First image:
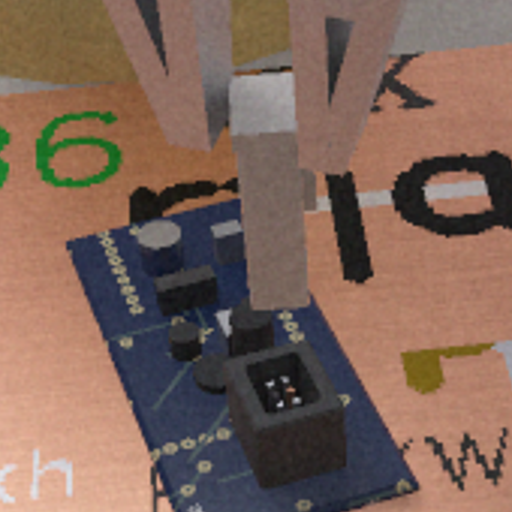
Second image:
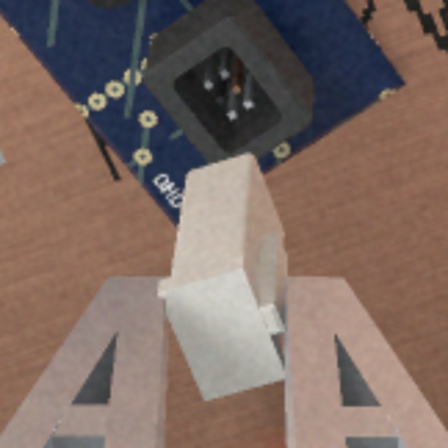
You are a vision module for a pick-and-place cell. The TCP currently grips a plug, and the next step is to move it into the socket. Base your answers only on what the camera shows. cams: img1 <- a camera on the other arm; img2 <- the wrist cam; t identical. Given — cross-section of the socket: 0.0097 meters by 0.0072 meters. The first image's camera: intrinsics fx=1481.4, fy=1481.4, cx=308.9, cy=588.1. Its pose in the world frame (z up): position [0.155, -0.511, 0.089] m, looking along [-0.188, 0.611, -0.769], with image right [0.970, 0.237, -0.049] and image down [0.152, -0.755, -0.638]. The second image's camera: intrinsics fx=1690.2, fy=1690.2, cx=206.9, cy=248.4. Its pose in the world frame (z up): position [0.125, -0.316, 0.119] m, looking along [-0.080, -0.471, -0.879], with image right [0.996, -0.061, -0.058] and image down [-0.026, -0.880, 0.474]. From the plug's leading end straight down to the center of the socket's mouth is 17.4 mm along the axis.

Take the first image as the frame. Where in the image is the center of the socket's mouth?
(282, 382)
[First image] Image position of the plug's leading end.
(279, 285)
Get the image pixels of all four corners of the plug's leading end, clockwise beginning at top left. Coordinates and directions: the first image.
(249, 262), (306, 257), (310, 308), (251, 313)
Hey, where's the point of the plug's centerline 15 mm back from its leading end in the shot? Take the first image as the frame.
(269, 171)
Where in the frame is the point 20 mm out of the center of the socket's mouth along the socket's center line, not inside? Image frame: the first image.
(271, 250)
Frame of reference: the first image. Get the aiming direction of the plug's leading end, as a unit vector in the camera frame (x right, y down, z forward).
[0.05, 0.64, 0.77]
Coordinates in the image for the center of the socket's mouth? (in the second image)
(227, 100)
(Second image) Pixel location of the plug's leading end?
(235, 203)
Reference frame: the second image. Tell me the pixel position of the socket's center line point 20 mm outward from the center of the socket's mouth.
(216, 191)
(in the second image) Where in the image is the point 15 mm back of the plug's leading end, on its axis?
(228, 285)
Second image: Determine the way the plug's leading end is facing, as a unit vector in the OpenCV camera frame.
[0.06, -0.47, 0.88]
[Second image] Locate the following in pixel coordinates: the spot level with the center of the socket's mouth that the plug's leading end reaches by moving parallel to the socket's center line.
(243, 124)
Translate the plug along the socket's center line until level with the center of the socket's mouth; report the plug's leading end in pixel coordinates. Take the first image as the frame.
(288, 398)
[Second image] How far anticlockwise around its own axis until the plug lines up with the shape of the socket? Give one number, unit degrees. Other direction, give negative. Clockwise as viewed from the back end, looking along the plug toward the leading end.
16.4
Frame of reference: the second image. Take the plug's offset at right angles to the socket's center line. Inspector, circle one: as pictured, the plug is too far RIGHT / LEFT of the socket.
Right
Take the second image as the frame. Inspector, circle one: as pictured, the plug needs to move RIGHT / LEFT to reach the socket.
Left
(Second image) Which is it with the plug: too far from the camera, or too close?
Too far from the camera, 2.4 mm.
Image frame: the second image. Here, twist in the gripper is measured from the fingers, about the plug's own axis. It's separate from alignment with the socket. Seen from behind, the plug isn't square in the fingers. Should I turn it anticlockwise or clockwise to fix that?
clockwise
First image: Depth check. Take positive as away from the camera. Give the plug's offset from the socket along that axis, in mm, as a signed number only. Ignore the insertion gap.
-2.9
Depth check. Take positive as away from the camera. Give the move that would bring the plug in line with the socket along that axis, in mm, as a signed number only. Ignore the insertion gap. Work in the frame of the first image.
+2.9
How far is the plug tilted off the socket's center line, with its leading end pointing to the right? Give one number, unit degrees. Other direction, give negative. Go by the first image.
0.0
